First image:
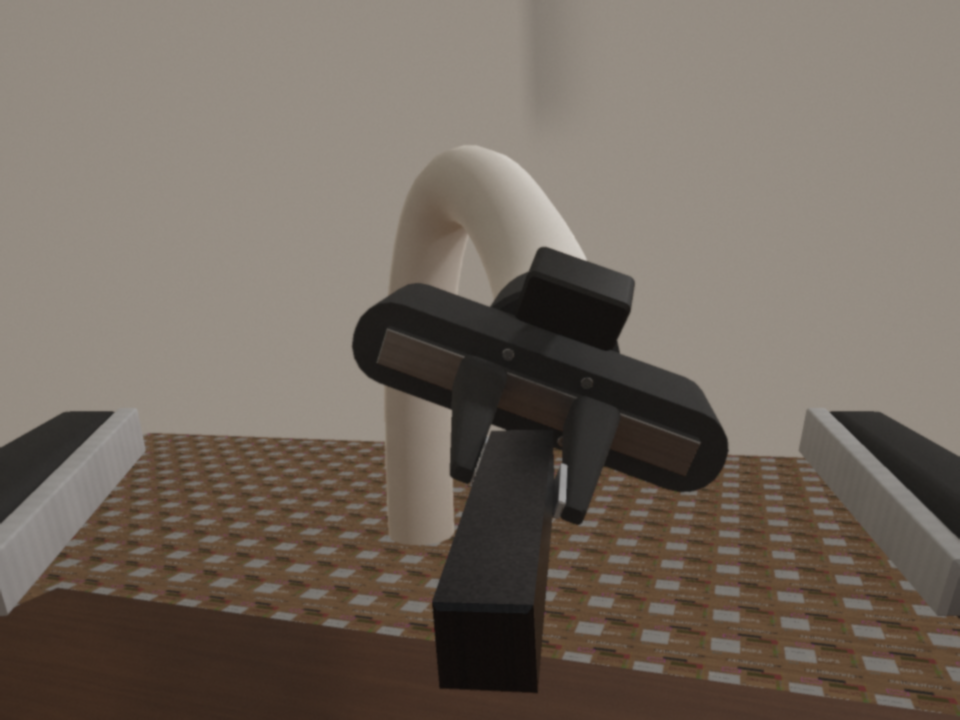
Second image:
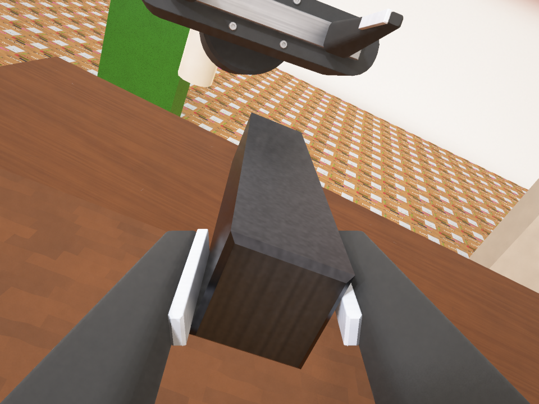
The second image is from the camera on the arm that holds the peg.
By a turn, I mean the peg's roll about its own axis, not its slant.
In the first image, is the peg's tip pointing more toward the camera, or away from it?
toward

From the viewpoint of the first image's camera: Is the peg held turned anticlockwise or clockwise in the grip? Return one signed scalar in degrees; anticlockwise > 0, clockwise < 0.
22.2

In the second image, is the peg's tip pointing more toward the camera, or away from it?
away

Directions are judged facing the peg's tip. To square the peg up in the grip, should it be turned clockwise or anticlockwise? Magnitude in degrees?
clockwise, 22.2 degrees

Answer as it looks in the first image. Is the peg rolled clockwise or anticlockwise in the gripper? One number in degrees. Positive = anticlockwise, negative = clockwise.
22.2

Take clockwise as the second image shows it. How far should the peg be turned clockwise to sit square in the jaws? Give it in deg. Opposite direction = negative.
-22.2
